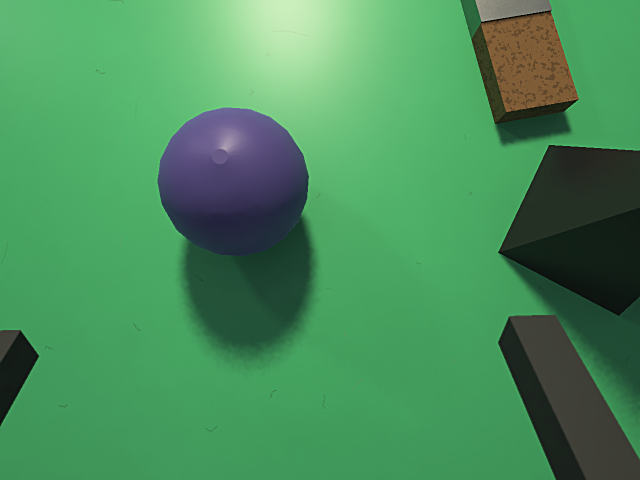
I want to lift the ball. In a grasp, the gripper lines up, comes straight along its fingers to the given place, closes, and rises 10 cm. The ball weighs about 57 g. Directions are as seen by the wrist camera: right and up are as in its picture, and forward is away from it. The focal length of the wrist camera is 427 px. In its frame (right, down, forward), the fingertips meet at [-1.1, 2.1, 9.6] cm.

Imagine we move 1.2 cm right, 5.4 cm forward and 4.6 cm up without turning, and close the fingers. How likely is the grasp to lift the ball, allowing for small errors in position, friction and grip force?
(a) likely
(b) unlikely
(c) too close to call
b

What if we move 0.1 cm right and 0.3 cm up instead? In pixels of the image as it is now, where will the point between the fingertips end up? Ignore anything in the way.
[274, 320]

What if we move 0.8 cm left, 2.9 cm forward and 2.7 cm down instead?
[255, 402]

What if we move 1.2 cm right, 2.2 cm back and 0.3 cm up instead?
[326, 345]

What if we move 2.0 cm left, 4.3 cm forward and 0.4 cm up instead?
[223, 292]
